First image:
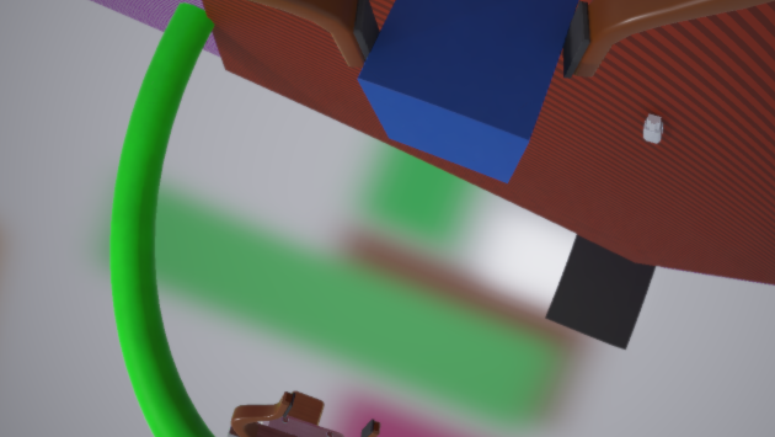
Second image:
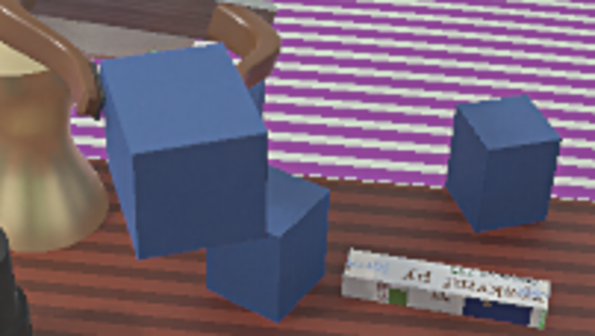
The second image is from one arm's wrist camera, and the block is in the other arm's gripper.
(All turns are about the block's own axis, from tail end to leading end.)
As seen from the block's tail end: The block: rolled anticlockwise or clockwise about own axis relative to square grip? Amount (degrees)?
clockwise, 18.7°

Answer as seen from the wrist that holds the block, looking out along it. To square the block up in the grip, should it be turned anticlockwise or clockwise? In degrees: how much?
anticlockwise, 18.7°
